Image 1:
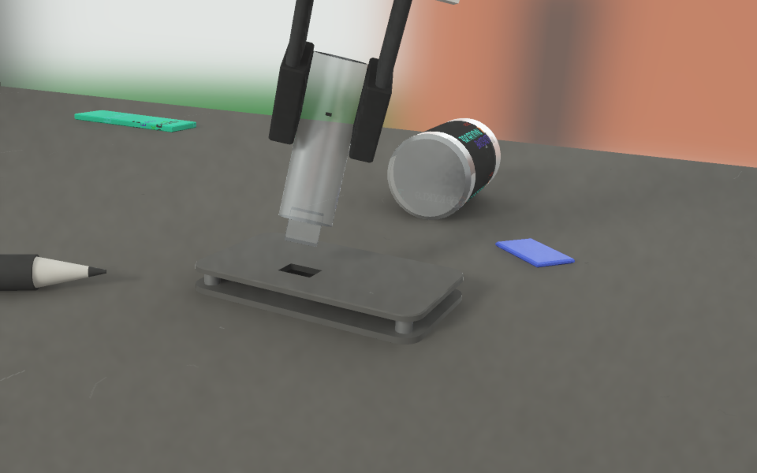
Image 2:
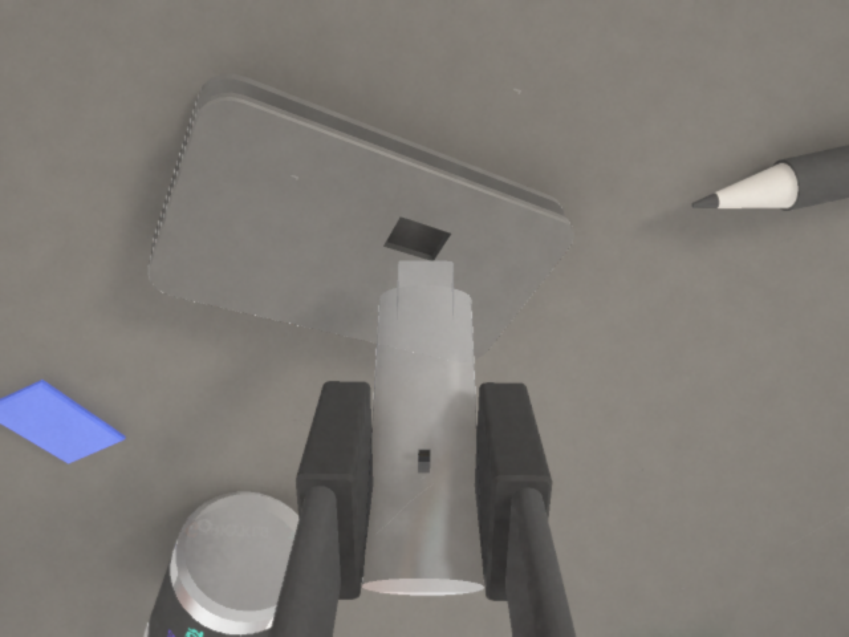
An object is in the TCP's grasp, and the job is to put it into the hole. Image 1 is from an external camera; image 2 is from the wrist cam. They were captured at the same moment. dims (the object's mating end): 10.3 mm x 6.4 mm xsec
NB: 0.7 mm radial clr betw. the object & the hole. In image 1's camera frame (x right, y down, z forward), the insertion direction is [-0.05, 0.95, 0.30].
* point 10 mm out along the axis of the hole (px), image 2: (426, 272)
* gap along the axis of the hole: 9.4 mm
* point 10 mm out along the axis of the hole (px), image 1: (300, 240)
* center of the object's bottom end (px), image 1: (300, 241)
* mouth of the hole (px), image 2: (417, 239)
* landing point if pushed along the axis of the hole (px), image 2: (417, 241)

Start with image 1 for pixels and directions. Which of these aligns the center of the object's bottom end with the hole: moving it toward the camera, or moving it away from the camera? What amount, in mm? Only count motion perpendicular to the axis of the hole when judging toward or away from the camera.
0.3 mm toward
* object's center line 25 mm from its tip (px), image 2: (424, 384)
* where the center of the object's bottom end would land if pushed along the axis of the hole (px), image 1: (300, 270)
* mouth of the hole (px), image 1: (300, 270)
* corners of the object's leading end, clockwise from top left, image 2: (399, 260), (451, 261), (450, 281), (400, 281)

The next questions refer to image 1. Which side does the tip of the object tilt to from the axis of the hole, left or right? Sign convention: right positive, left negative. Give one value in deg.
-11

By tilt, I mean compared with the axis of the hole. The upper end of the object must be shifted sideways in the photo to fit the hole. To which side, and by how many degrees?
Left, 11°

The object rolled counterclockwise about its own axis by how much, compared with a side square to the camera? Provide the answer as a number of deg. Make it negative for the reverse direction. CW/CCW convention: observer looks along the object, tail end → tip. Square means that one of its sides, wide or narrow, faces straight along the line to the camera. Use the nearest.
0

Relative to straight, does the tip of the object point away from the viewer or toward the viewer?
toward

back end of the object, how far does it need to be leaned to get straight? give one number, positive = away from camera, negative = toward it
-8°
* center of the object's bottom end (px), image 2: (425, 271)

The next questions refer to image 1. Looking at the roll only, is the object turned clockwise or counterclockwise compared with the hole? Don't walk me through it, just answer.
counterclockwise

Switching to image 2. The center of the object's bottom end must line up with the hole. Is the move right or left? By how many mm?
0.1 mm right
